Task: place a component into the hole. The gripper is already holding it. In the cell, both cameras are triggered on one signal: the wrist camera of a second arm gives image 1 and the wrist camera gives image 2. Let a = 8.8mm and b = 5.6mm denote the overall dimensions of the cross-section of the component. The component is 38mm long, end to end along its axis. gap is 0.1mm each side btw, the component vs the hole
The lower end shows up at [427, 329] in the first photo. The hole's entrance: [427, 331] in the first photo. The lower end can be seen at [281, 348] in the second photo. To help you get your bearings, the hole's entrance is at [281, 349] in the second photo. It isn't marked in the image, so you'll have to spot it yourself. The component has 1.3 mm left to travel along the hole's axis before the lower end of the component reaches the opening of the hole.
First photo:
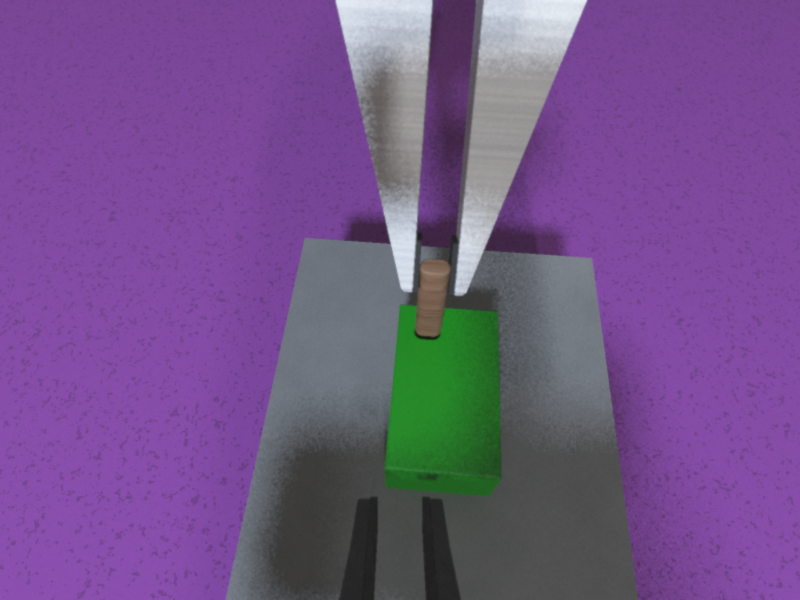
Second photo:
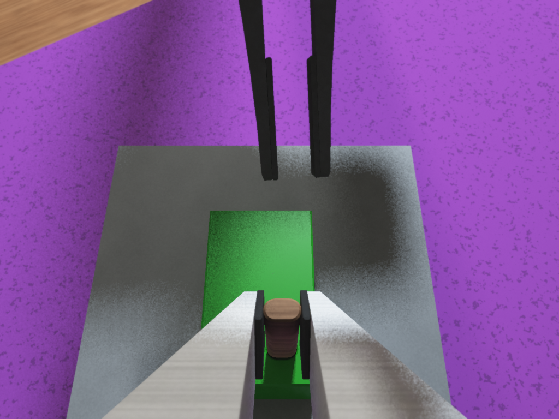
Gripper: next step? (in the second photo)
It's lined up and straight, so slide it straight in.
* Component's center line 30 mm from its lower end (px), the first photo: [433, 281]
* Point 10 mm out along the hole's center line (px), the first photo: [429, 317]
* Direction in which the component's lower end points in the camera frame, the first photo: [-0.01, 0.53, 0.85]
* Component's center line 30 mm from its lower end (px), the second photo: [282, 319]
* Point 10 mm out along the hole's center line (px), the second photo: [281, 340]
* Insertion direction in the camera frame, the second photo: [0.00, 0.48, 0.88]
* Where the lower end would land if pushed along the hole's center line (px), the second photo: [281, 349]
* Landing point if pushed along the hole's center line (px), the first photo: [427, 331]
